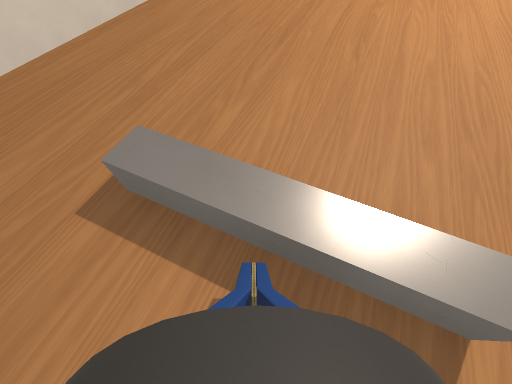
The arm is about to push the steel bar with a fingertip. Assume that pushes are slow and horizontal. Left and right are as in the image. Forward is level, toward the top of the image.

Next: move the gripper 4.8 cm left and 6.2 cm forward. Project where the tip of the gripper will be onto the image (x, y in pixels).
(176, 176)

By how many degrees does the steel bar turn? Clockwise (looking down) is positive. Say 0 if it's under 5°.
11
